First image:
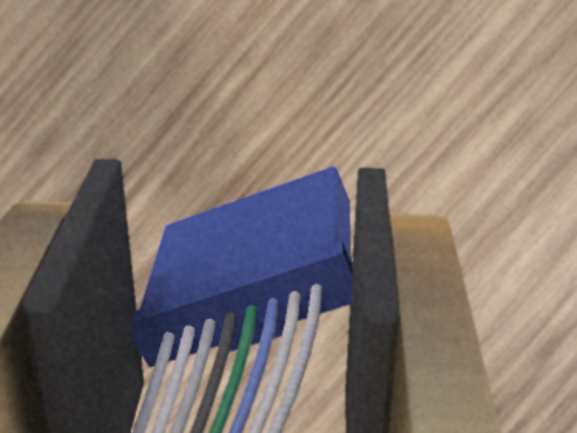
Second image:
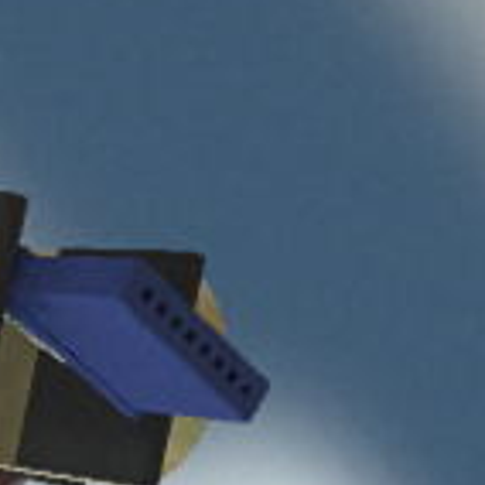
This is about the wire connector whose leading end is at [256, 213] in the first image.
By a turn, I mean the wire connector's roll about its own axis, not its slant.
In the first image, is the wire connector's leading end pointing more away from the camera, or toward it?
away
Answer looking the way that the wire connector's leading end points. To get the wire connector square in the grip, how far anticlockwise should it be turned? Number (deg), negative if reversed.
-23
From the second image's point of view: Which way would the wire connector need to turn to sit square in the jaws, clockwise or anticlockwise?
anticlockwise
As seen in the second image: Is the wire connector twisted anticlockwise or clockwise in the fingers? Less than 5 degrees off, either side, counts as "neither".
clockwise
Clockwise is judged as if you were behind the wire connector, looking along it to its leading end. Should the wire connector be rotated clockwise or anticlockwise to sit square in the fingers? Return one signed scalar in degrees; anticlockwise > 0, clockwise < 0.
-23
